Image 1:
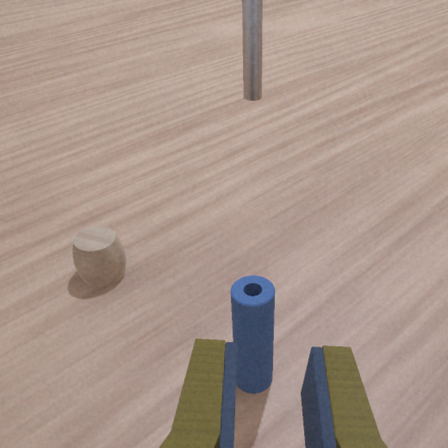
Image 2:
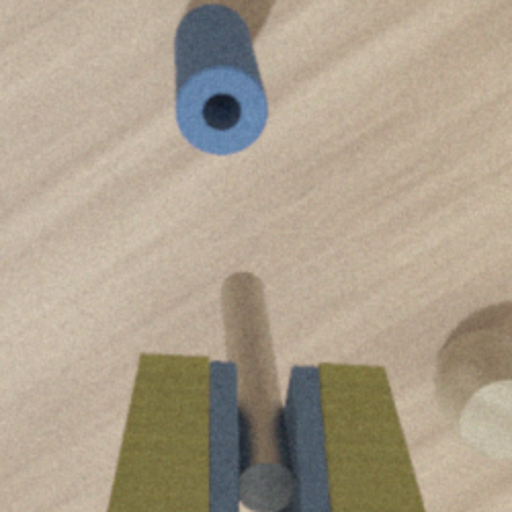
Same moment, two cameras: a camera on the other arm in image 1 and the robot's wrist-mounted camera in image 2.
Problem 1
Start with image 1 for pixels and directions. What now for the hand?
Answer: It's lined up and straight, so push it straight in.
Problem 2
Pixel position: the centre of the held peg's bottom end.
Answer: (252, 96)
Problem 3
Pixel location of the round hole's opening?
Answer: (252, 289)
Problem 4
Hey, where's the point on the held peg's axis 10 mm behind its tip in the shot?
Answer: (252, 52)
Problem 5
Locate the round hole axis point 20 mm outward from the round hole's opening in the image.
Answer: (252, 238)
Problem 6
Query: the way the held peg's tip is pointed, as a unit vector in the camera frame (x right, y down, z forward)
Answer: [-0.04, 0.76, 0.65]
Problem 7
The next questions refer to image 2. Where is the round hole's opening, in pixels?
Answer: (222, 111)
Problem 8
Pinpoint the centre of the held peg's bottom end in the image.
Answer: (242, 291)
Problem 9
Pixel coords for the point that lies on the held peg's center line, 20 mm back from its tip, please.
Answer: (254, 395)
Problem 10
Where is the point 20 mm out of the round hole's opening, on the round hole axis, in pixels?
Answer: (228, 156)
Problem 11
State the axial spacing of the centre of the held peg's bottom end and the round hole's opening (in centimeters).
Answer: 6.16 cm
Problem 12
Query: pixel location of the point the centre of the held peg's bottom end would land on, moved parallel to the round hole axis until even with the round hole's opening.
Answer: (219, 110)
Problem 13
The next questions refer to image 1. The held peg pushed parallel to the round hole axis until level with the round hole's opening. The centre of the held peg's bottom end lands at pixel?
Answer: (254, 289)
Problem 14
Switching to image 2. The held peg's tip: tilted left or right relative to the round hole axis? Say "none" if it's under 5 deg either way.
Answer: none
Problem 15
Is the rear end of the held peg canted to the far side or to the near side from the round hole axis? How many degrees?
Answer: 0 deg
